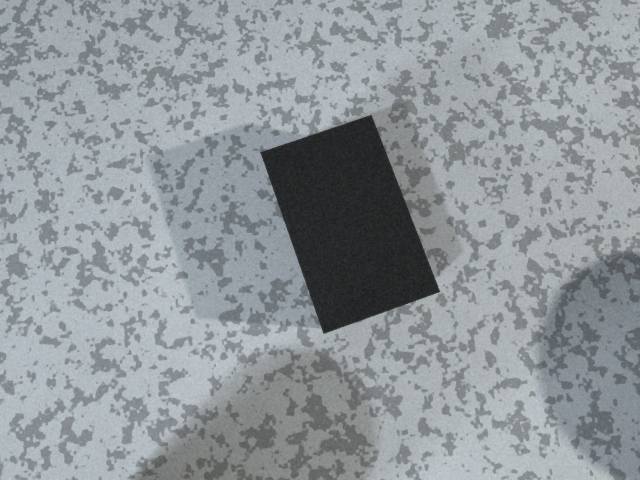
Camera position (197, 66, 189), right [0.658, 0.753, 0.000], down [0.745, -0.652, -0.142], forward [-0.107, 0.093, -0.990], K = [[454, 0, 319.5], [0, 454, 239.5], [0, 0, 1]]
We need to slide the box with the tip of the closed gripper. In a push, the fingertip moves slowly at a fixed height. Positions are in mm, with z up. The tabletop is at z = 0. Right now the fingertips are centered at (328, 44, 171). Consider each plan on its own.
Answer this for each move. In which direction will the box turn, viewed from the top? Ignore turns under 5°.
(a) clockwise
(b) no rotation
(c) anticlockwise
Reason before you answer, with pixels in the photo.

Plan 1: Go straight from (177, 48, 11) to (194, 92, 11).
Center of mass: (345, 228)
Path: (251, 295) to (364, 256)
Looking along the push, its line passes 12 mm right of the center of mass.
Pushing on the right turns it counterclockwise.
Answer: c

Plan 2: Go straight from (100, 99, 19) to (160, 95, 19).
Center of mass: (345, 228)
Path: (221, 66) to (313, 182)
Looking along the push, its line passes 1 mm left of the center of mass.
That leaves almost no lever to turn it.
Answer: b

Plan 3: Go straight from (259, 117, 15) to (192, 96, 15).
Center of mass: (345, 228)
Path: (530, 340) to (370, 244)
The line of the push goes through the center of mass.
The fingertip meets that side 51° from head-on, so it slides along it, and the force ends up left of the center of mass.
That turns it clockwise.
Answer: a

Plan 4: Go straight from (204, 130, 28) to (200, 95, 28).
Center of mass: (345, 228)
Path: (465, 203) to (386, 258)
Looking along the push, its line passes 18 mm left of the center of mass.
Pushing on the left turns it clockwise.
Answer: a

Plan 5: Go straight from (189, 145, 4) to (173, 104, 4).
Center of mass: (345, 228)
Path: (447, 166) to (350, 199)
Looking along the push, its line passes 13 mm right of the center of mass.
Pushing on the right turns it counterclockwise.
Answer: c

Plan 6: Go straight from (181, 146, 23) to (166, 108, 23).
Center of mass: (345, 228)
Path: (451, 133) to (348, 169)
Looking along the push, its line passes 20 mm right of the center of mass.
Pushing on the right turns it counterclockwise.
Answer: c
